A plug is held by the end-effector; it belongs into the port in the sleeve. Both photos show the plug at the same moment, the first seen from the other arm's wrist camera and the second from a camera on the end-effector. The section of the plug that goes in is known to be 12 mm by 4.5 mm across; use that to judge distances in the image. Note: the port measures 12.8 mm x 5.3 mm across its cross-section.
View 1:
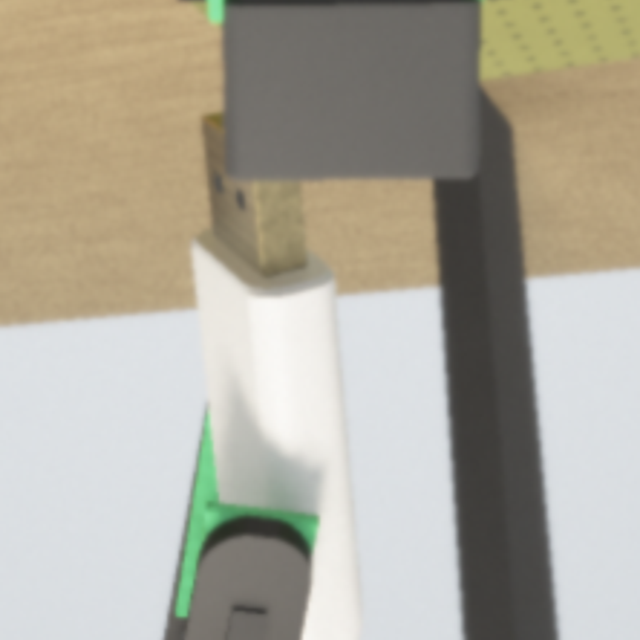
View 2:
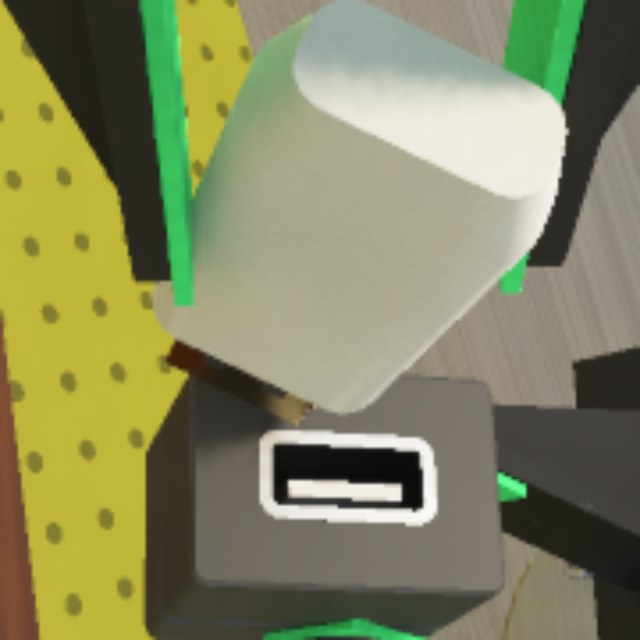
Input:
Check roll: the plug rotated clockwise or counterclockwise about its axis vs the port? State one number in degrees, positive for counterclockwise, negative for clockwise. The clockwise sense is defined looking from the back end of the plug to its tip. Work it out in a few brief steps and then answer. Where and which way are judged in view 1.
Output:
Across its tip, its midline runs from (223, 130) to (269, 120)
Matched to the port, that would run from (221, 127) to (271, 123)
So it's rolled about 23° clockwise
Answer: -23

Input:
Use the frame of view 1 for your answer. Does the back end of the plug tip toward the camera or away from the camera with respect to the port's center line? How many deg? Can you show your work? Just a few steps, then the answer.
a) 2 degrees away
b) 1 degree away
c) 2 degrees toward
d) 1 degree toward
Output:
Tip at (246, 125)
30 mm back along its center line: (277, 432)
If it were straight, that would be at (252, 438)
The difference has a component of 4.9 px away from the camera
At about 5.22 px/mm, that's 4.9 / 5.22 = 0.9 mm
Its back end leans asin(0.9 / 30) = 2° that way, so its tip points toward the camera
Answer: a

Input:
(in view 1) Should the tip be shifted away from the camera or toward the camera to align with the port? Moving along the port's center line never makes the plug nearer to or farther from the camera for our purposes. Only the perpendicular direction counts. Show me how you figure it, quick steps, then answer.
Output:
View 1: tip at (246, 125), port at (342, 133)
View 2: tip at (241, 370), port at (348, 477)
Let g be the gap along the axis, d the offset away from view 1's camera, and s the offset to the right in view 1
s ≈ -8.2 mm
In view 1 it looks -0.7 mm out along the axis: 0.96 g - 0.27 d - 0.01 s = -0.7
In view 2 it looks -12.2 mm across the axis (right is positive): -0.71 d + 0.71 s = -12.2
Solving: g = 1.7 mm, d = 9.0 mm
Answer: toward

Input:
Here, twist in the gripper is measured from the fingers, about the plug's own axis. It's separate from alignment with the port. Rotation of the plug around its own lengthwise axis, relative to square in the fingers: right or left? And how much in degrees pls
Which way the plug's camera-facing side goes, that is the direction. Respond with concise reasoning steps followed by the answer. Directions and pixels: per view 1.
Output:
Across its tip, its midline runs from (223, 130) to (269, 120)
Square in the fingers, that would run from (221, 127) to (271, 123)
So it's rolled about 25° right
Answer: right, 25 degrees

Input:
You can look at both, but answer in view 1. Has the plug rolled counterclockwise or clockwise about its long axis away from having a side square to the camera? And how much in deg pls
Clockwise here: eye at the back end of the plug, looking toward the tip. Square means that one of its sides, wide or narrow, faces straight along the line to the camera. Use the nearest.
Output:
clockwise, 21 degrees
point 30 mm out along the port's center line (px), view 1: (344, 471)
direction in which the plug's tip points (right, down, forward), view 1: [-0.10, -0.97, -0.20]
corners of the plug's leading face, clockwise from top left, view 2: (185, 315), (318, 378), (297, 426), (163, 362)
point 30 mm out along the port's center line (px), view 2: (474, 346)
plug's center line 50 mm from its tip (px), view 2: (418, 115)
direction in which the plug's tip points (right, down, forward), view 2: [-0.17, 0.28, 0.94]
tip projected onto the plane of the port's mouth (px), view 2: (237, 377)
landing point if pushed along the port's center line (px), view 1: (246, 107)
